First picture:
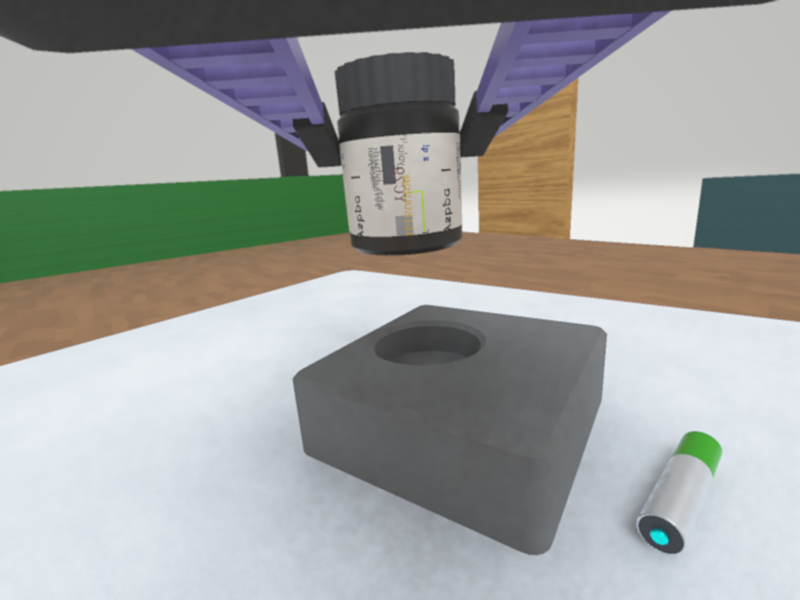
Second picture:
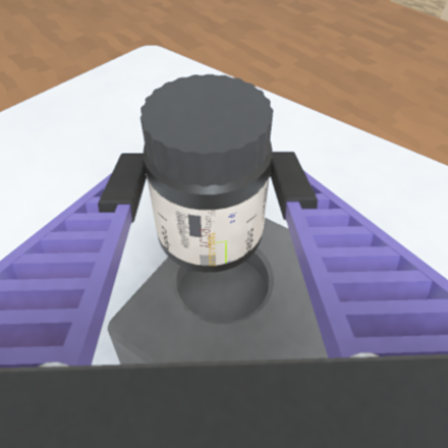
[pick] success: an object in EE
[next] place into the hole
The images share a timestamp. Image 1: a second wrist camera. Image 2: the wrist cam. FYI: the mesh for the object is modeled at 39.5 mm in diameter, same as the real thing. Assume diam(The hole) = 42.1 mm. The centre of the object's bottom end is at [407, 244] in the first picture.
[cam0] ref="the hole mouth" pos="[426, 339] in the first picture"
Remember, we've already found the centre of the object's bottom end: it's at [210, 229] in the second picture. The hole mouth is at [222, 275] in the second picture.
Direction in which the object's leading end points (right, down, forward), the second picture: [-0.01, 0.71, 0.71]
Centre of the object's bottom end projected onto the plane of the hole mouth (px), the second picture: [210, 285]
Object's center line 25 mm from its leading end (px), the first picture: [401, 171]
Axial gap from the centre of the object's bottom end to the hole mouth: 39 mm
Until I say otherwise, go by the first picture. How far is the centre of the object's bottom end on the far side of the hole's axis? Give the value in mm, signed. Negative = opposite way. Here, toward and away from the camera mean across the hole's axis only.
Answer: -5
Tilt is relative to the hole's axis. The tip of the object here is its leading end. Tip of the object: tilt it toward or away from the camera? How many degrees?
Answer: Toward, 2.1°
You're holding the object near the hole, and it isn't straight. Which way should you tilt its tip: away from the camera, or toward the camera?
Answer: toward
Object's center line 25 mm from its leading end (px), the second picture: [209, 184]
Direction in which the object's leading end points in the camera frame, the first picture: [0.08, 0.95, 0.31]
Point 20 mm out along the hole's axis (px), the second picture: [223, 249]
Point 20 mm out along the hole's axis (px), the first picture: [424, 290]
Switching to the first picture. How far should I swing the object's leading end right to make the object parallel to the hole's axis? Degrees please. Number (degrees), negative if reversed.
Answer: -0.5
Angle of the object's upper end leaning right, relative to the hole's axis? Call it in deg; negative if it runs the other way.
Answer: -0.5
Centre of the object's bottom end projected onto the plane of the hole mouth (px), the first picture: [413, 345]
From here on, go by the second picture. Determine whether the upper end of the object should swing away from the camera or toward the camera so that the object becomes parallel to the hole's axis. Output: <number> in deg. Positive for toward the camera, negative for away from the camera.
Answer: -2.1
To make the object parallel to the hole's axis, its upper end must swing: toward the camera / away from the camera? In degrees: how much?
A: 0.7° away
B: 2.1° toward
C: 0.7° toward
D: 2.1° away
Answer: D
